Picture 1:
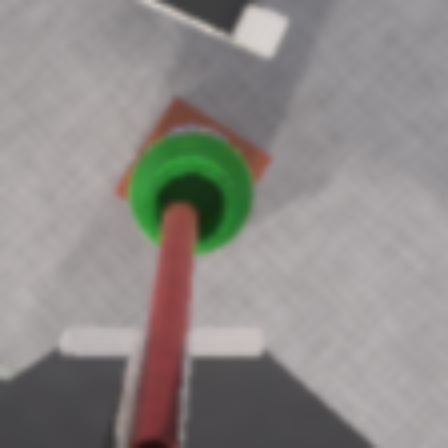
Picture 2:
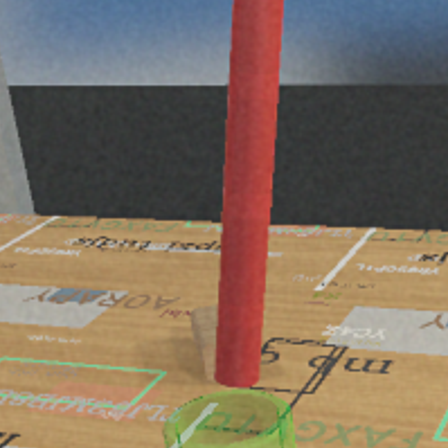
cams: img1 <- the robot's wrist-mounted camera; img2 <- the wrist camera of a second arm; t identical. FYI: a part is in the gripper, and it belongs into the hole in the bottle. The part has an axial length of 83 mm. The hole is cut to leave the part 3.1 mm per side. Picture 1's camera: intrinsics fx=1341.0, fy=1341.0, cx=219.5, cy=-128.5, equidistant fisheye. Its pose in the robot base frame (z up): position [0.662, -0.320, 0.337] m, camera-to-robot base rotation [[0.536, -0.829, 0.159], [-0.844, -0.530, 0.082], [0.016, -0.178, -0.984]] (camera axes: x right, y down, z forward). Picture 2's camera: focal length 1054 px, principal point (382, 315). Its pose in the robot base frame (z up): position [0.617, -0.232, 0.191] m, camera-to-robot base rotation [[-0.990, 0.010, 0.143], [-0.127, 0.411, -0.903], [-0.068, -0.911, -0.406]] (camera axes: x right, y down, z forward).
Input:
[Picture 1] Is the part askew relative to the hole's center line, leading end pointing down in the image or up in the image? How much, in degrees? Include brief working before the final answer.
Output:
Leading end at (180, 219)
50 mm back along its center line: (167, 334)
If it were straight, that would be at (174, 255)
The difference has a component of 79.8 px down in the image
At about 8.96 px/mm, that's 79.8 / 8.96 = 8.9 mm
Its back end leans asin(8.9 / 50) = 10° that way, so its leading end points up in the image
=> Up, 10 degrees
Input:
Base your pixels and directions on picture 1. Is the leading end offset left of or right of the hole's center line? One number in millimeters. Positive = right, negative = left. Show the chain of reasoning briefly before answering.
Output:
Leading end at (180, 219), hole at (190, 208)
Gap along the axis ≈ 5.1 mm
Pushed straight in, it lands at (180, 216)
Its miss has a component of 9.2 px left
Scale that way ≈ 6.71 px/mm
Offset = 9.2 / 6.71 = 1.4 mm
=> -1.4
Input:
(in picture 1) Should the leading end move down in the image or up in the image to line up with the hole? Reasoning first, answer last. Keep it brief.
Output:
Leading end at (180, 219), hole at (190, 208)
Gap along the axis ≈ 5.1 mm
Pushed straight in, it lands at (180, 216)
Its miss has a component of 8.5 px down in the image
Scale that way ≈ 6.62 px/mm
Offset = 8.5 / 6.62 = 1.3 mm
=> Up
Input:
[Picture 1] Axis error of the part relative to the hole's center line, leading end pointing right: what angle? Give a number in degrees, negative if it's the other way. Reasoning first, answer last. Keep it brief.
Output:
Leading end at (180, 219)
50 mm back along its center line: (167, 334)
If it were straight, that would be at (174, 255)
The difference has a component of 7.2 px left
At about 9.2 px/mm, that's 7.2 / 9.2 = 0.8 mm
Its back end leans asin(0.8 / 50) = 1° that way, so its leading end points right
=> 1
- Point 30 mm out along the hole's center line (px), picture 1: (188, 225)
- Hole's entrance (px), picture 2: (227, 418)
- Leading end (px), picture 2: (236, 378)
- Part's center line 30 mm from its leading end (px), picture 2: (253, 89)
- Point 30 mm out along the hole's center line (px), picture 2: (187, 144)
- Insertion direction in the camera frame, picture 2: [0.07, 0.91, 0.41]
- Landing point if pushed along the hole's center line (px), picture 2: (242, 420)
